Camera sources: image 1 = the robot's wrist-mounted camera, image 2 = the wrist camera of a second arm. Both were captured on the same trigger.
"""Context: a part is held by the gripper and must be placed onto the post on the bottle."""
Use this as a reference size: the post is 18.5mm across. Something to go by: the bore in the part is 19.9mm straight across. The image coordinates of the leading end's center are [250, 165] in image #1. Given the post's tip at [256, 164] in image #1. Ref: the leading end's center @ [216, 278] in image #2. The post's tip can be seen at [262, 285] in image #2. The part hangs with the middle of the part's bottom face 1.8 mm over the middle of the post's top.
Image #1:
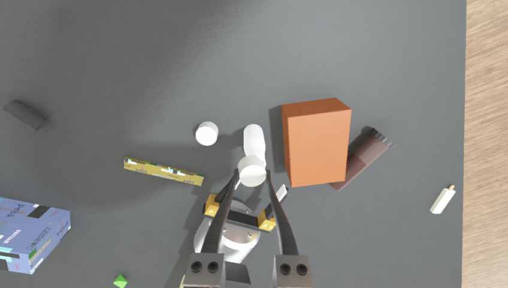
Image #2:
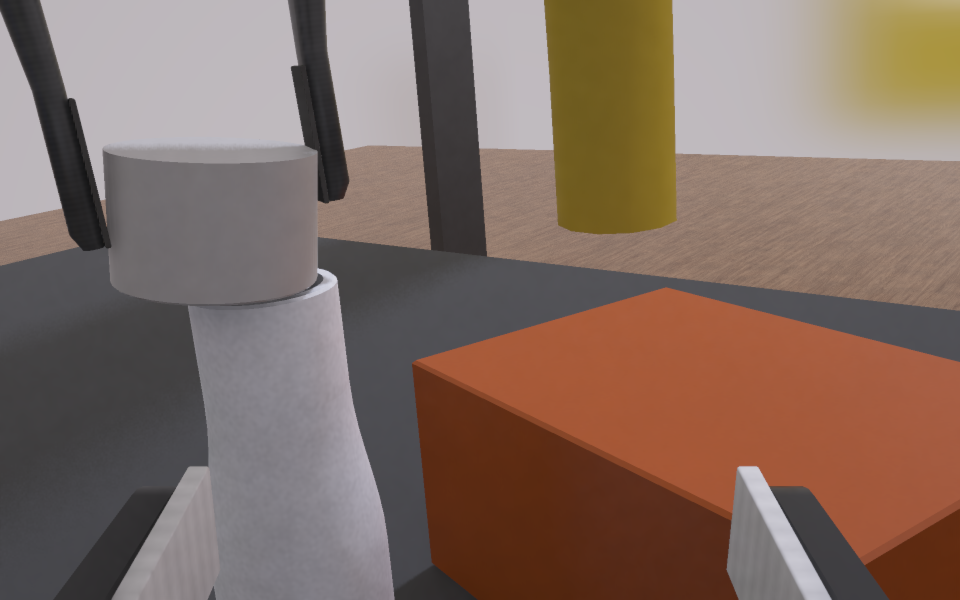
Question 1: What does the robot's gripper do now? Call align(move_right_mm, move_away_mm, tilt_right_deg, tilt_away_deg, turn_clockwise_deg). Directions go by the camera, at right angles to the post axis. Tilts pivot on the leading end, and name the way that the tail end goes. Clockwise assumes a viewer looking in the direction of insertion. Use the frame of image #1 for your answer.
align(5.4, 0.4, -6, -3, 0)
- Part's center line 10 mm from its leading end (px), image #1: [252, 172]
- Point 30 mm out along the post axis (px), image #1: [257, 184]
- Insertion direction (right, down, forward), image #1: [-0.04, -0.47, 0.88]
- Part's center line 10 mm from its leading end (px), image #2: [214, 197]
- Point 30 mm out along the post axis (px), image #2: [226, 36]
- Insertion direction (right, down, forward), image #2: [0.07, 0.96, 0.28]
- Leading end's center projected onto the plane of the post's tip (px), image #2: [219, 293]
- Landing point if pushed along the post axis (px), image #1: [250, 164]
